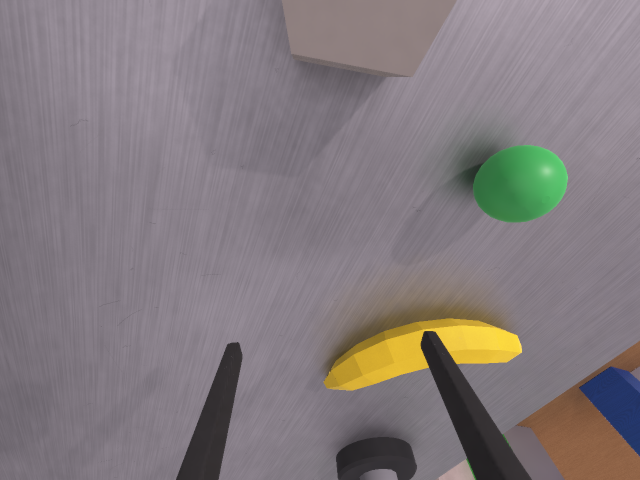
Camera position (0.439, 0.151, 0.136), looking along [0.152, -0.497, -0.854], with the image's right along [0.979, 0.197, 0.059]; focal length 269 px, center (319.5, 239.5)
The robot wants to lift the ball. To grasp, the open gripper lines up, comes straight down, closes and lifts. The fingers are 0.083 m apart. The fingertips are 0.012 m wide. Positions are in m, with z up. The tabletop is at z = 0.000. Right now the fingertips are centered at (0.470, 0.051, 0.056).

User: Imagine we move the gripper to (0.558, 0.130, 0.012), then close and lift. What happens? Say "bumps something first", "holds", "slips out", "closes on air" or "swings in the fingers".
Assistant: holds

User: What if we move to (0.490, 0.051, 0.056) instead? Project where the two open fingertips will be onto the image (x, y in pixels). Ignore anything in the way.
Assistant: (285, 352) and (460, 341)

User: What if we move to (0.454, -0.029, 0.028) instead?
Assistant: (218, 387) and (340, 379)

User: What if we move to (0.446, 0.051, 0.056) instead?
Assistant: (184, 344) and (372, 333)

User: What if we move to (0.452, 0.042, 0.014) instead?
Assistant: (223, 295) and (362, 287)

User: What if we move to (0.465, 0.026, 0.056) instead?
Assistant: (228, 381) and (394, 370)

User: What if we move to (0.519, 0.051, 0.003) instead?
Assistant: (333, 284) and (459, 277)
